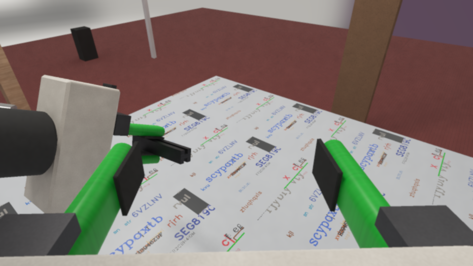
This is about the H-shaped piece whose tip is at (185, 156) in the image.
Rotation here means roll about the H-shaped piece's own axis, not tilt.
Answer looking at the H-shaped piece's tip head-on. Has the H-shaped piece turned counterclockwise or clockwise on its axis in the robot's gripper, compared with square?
counterclockwise
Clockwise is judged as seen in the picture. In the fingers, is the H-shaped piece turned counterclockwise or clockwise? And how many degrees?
10 degrees counterclockwise
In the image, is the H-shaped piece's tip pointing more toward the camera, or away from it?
toward
